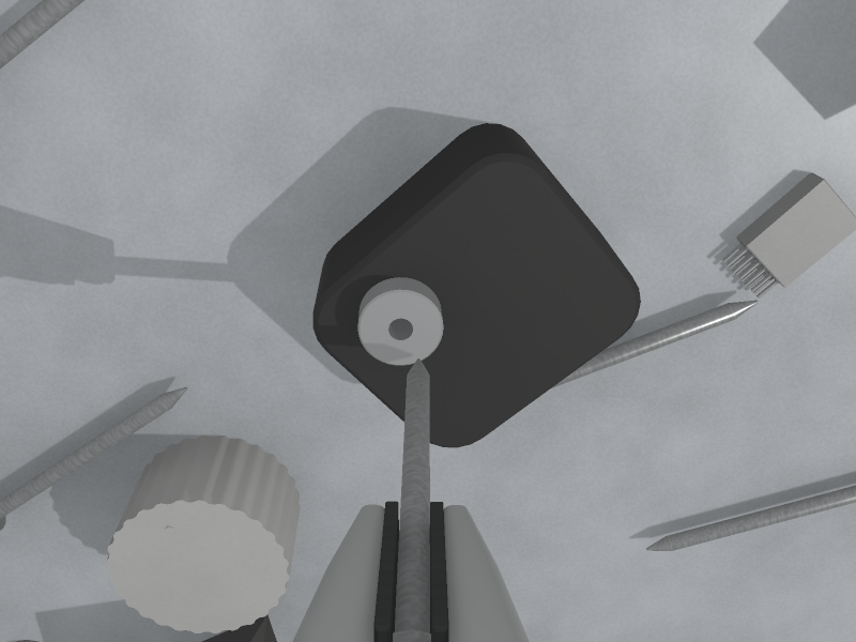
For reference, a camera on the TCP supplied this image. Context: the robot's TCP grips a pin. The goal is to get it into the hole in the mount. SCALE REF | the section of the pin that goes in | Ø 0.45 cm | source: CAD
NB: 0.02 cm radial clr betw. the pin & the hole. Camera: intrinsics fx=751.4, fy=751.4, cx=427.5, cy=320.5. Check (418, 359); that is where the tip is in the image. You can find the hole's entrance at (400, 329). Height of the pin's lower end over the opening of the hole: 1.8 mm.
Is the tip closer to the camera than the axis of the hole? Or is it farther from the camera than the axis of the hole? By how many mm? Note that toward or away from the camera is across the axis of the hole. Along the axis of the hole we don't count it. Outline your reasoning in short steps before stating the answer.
Tip at (418, 359), hole at (400, 329)
Gap along the axis ≈ 1.8 mm
Pushed straight in, it lands at (418, 355)
Its miss has a component of 27.1 px farther from the camera
Scale that way ≈ 4.28 px/mm
Offset = 27.1 / 4.28 = 6.3 mm
=> 6.3 mm farther
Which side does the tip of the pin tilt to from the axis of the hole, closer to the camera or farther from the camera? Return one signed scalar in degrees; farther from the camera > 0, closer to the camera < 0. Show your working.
Tip at (418, 359)
50 mm back along its center line: (414, 534)
If it were straight, that would be at (430, 530)
The difference has a component of 3.7 px farther from the camera
At about 5.24 px/mm, that's 3.7 / 5.24 = 0.7 mm
Its rear end leans asin(0.7 / 50) = 1° that way, so its tip points closer to the camera
=> -1
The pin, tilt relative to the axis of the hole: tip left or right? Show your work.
Tip at (418, 359)
50 mm back along its center line: (414, 534)
If it were straight, that would be at (430, 530)
The difference has a component of 16.0 px left
At about 6.85 px/mm, that's 16.0 / 6.85 = 2.3 mm
Its rear end leans asin(2.3 / 50) = 3° that way, so its tip points right
=> right
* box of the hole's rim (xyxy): [388, 318, 413, 340]
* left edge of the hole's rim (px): (388, 330)
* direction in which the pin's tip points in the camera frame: [0.00, -0.46, 0.89]
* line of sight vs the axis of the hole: 27°
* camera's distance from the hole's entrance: 15.3 cm
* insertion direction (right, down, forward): [-0.05, -0.45, 0.89]
